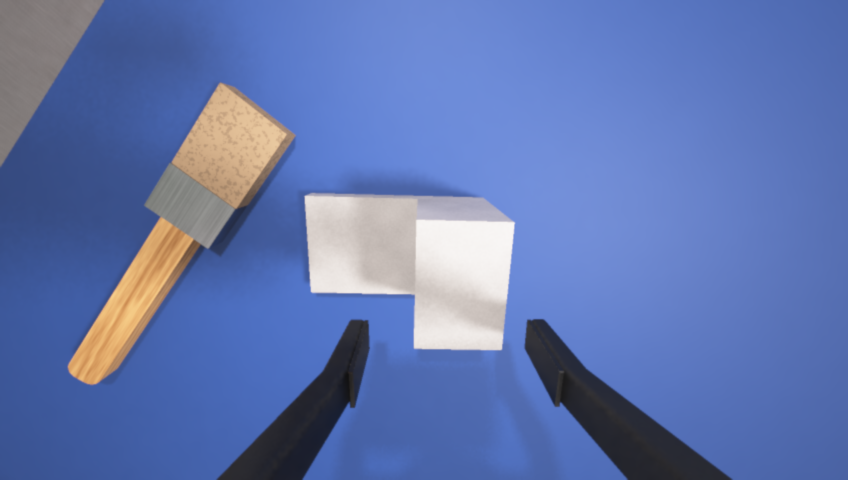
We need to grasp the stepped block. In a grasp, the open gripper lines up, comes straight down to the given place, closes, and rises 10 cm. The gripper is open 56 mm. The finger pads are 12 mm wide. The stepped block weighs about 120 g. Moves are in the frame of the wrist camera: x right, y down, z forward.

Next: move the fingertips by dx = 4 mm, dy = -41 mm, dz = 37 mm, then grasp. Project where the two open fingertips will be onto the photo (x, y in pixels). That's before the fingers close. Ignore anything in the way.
(390, 223) and (509, 223)

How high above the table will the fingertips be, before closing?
22 mm

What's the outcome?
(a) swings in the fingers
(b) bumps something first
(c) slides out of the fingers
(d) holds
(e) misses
d
